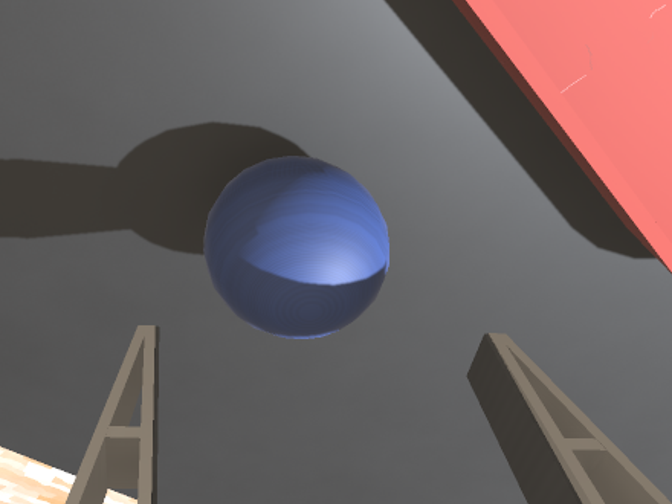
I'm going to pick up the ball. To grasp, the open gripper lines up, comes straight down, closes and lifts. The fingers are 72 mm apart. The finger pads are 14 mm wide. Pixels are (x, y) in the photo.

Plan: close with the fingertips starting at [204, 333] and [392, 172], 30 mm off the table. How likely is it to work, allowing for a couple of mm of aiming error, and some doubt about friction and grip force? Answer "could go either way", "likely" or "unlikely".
likely
